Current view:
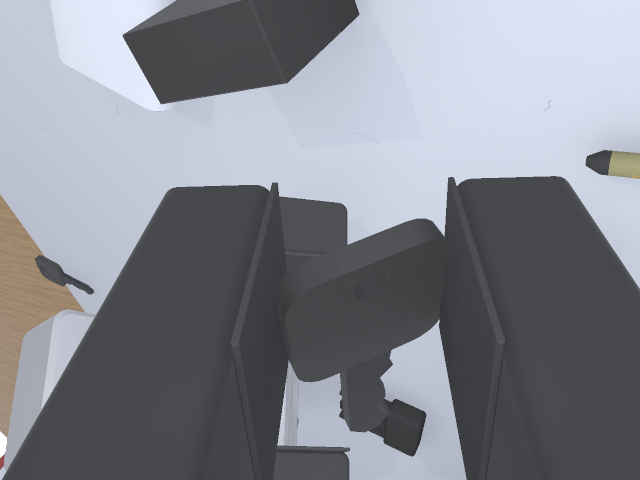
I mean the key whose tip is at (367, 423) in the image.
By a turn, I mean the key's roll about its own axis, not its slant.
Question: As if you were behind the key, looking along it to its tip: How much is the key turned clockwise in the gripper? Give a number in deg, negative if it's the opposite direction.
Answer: -26

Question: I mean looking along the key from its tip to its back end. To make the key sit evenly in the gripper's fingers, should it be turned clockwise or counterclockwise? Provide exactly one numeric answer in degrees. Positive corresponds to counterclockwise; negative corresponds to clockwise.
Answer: 26
